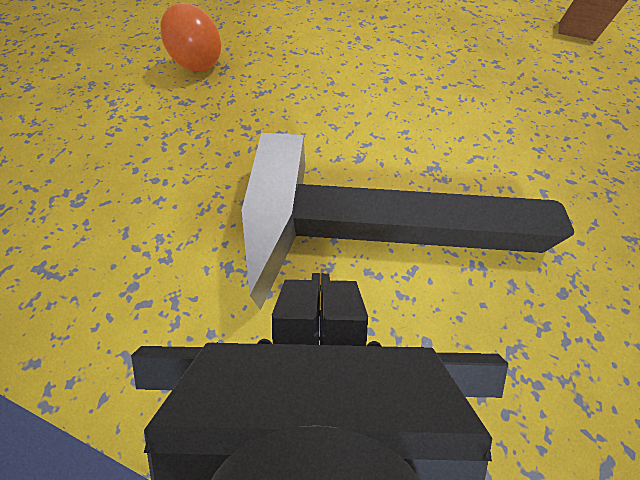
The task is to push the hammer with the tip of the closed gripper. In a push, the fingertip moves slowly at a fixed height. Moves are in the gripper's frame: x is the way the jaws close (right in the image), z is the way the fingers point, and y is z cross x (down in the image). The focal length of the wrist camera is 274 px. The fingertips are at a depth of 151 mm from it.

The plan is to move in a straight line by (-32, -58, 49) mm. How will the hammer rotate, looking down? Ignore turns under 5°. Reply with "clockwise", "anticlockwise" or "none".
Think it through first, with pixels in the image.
The push goes from (320, 292) to (276, 183).
In the image, it goes mostly up.
The center of mass is at (288, 202).
The push's line passes through the center of mass.
Pushing up, through the center of mass, slides it with almost no turn.
Answer: none

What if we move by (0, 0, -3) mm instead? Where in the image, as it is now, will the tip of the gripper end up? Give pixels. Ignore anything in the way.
(320, 294)

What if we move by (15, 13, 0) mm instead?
(346, 315)
